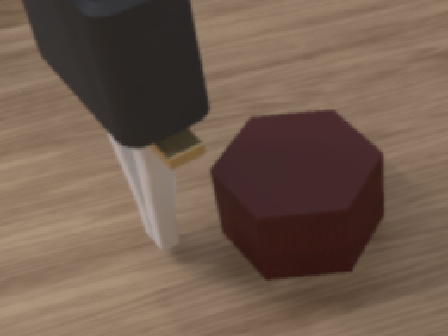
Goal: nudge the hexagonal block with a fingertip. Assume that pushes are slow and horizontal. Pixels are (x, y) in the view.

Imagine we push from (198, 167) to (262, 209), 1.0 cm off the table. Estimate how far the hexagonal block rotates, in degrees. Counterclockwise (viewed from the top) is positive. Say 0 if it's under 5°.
19

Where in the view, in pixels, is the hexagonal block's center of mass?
(300, 193)

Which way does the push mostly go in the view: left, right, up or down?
right
